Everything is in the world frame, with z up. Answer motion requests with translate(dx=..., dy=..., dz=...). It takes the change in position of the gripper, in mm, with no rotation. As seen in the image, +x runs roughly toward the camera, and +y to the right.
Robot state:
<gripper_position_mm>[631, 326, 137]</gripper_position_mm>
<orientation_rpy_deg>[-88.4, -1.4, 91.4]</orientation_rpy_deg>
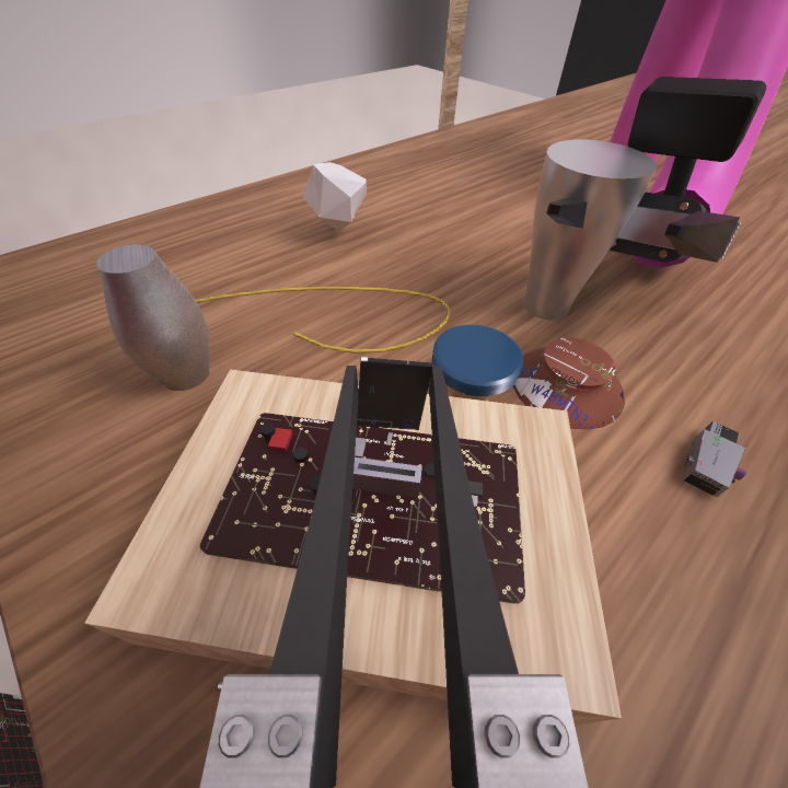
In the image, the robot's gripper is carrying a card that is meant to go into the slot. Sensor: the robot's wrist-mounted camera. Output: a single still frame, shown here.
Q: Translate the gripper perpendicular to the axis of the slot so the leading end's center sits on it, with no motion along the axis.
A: translate(dx=3, dy=0, dz=0)
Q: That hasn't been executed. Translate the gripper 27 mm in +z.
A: translate(dx=0, dy=0, dz=27)
